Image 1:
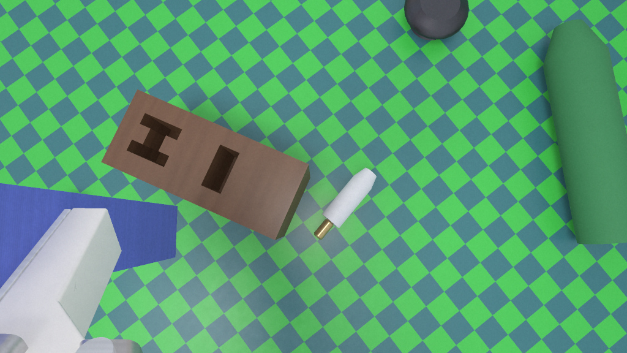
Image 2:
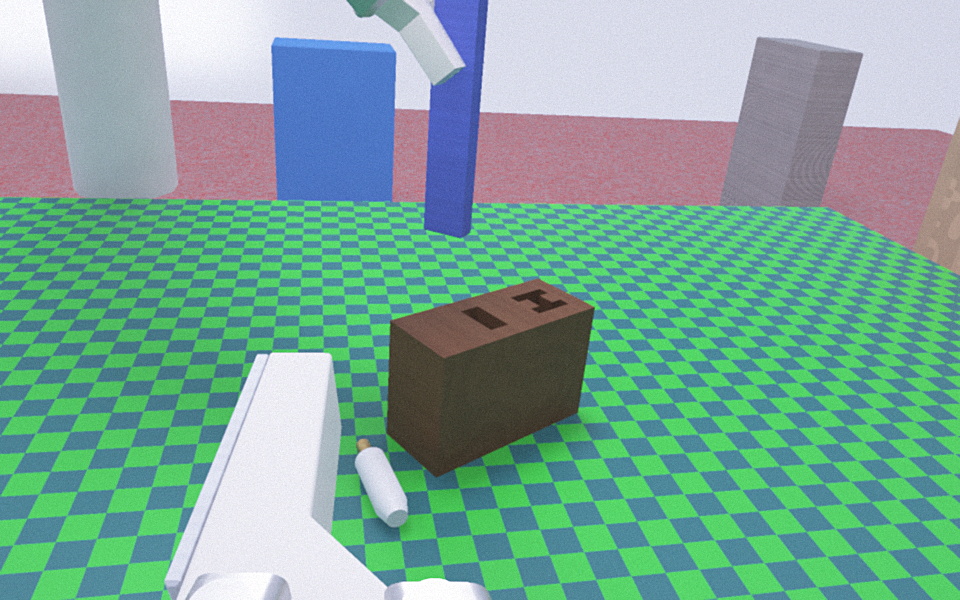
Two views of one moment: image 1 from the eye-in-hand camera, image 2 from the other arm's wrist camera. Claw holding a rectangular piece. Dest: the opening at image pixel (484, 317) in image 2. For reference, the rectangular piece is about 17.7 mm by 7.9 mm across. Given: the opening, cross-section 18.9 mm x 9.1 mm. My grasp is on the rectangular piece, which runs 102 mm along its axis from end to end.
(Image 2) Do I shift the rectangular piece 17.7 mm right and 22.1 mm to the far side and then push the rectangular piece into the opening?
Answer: No. That move goes the wrong way. Turn the rectangular piece 24° clockwise, as seen from its back end. Shift the rectangular piece 17.7 mm right and 22.1 mm to the near side. Then push it straight in.
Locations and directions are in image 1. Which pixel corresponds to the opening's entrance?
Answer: [220, 169]
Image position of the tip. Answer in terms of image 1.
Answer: [165, 231]
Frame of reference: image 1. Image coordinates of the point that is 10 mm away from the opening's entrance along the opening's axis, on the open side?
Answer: [214, 165]
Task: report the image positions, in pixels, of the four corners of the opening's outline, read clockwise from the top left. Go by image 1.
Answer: [220, 144], [239, 153], [220, 193], [200, 185]
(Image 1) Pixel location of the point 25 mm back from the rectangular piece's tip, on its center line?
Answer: [135, 232]
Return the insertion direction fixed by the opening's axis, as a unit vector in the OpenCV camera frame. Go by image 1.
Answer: [0.00, 0.11, 0.99]
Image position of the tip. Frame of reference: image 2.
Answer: [446, 232]
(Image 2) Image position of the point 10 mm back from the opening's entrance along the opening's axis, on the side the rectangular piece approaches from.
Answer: [486, 295]
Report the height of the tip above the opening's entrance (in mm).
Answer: 26.9
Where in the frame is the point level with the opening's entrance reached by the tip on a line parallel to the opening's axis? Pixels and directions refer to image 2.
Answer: [443, 291]
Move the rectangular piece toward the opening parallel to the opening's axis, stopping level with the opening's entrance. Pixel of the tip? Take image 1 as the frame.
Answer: [188, 230]
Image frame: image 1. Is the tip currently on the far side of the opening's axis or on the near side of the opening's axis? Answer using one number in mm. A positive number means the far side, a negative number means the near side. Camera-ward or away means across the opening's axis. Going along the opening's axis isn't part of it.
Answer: 6.7
